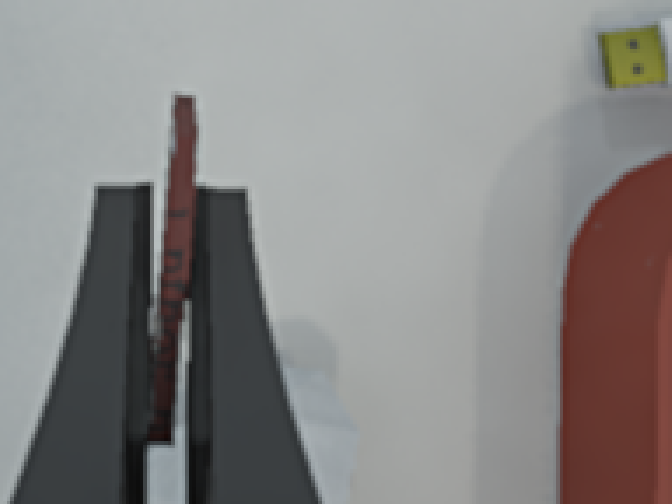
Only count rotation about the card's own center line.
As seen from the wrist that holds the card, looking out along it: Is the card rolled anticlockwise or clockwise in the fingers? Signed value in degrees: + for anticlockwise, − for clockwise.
-4
